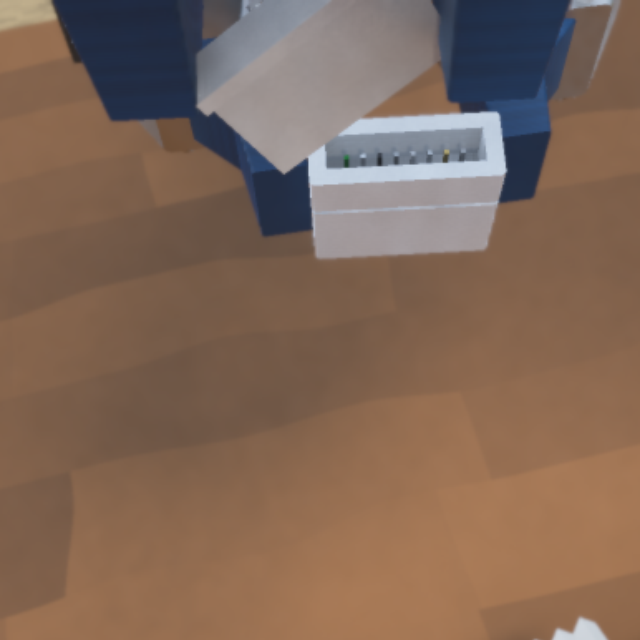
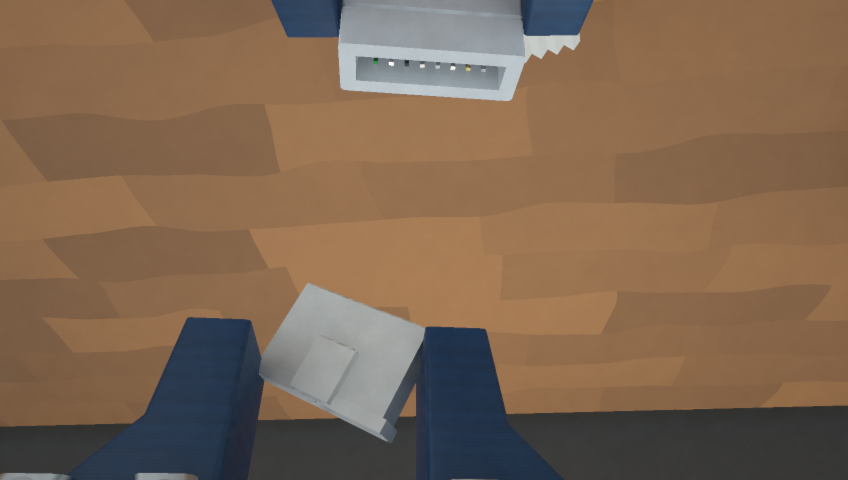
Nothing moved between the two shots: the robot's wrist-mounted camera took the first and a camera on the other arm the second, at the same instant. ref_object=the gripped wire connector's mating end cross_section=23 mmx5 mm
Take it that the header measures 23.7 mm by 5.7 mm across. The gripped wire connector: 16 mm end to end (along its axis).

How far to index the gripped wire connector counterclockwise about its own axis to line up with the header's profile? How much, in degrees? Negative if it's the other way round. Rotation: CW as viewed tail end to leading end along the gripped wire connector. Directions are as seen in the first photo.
-21

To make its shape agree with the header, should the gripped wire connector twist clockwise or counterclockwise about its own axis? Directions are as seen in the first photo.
Clockwise

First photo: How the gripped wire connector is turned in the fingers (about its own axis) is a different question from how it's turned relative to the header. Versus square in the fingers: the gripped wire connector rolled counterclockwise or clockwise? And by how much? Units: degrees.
Counterclockwise, 21°

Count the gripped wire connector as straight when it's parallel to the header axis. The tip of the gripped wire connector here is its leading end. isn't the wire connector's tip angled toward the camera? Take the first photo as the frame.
no

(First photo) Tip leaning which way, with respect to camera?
Away from the camera.

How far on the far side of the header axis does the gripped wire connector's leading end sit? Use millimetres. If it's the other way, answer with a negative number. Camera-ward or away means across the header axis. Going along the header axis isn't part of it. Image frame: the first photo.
-16.9

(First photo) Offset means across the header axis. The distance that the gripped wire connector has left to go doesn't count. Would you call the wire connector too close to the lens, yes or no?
Yes
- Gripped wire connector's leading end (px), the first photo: [361, 98]
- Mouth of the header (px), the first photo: [405, 148]
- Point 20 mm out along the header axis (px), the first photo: [412, 59]
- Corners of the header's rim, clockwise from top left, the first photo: [324, 136], [483, 127], [487, 160], [326, 169]
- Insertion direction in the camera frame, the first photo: [0.02, 0.33, 0.94]
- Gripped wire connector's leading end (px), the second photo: [370, 310]
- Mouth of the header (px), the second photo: [429, 73]
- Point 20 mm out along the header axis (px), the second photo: [428, 181]
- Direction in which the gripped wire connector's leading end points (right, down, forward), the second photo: [0.45, -0.80, 0.40]
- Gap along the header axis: 34.8 mm
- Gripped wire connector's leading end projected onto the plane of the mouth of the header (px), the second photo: [380, 130]
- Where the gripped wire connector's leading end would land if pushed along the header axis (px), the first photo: [360, 248]

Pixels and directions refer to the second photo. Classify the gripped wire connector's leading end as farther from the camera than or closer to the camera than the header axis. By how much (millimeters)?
Farther, 15.9 mm

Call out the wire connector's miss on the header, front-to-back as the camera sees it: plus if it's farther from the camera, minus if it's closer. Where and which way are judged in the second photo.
+15.9 mm
